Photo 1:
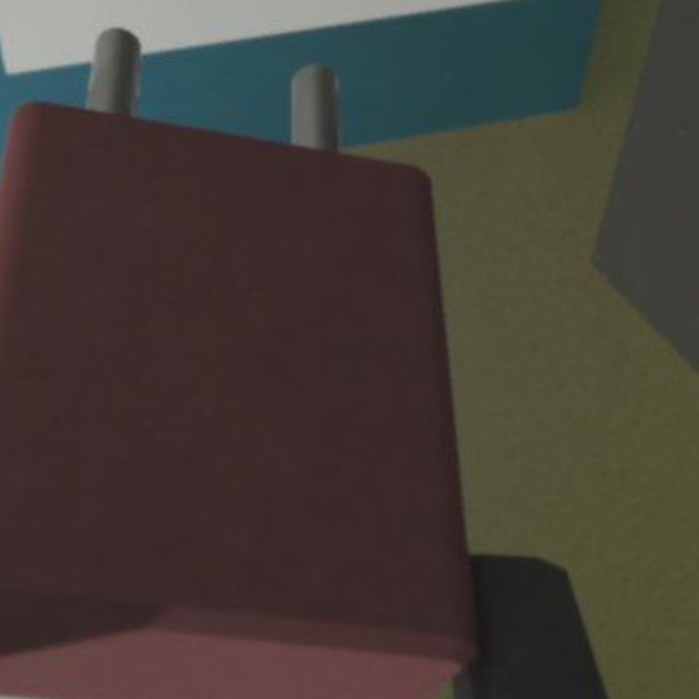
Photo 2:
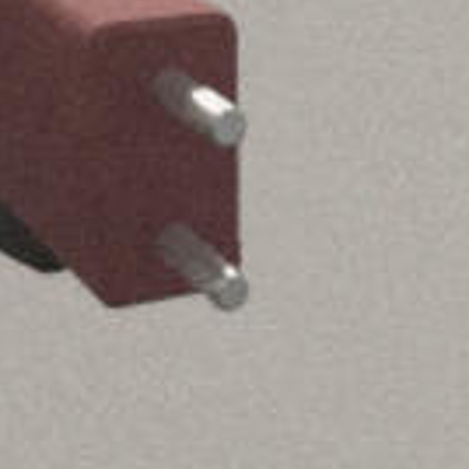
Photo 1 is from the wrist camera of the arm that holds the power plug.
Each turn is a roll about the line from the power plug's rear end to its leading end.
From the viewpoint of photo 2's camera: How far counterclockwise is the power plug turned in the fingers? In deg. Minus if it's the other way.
+8

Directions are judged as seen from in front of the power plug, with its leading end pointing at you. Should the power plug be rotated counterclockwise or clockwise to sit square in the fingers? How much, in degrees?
8 degrees clockwise
